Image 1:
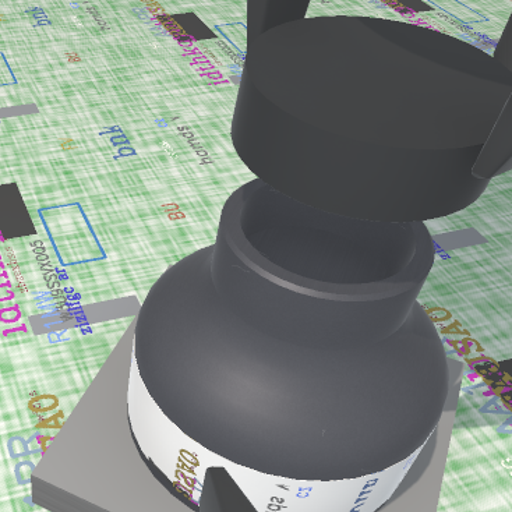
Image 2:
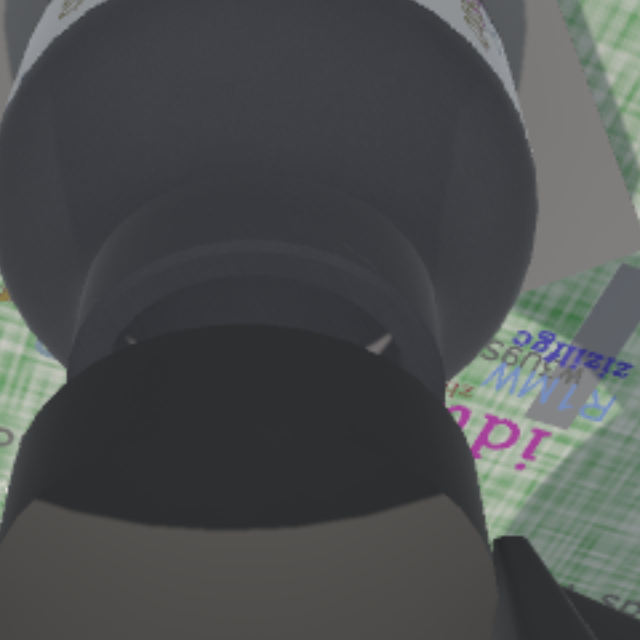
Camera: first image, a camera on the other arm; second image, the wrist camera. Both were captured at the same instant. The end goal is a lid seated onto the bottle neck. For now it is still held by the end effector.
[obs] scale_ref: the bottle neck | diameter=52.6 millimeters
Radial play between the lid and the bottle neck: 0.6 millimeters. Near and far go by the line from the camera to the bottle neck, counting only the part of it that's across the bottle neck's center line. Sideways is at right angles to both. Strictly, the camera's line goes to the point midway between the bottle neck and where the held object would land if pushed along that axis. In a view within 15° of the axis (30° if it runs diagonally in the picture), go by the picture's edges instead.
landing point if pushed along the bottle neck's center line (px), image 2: (251, 389)
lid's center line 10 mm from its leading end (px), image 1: (370, 105)
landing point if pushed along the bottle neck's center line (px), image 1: (329, 222)
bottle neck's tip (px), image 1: (326, 226)
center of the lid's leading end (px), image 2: (245, 506)
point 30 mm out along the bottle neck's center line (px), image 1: (362, 118)
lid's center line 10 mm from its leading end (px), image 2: (244, 567)
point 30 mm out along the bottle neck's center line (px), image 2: (249, 565)
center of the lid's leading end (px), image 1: (355, 144)

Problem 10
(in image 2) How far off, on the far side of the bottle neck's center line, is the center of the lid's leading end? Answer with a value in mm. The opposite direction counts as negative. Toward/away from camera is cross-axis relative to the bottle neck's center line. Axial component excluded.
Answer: -2.1

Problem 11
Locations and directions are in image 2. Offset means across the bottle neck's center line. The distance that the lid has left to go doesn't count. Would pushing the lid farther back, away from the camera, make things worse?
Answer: No
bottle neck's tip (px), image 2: (256, 401)
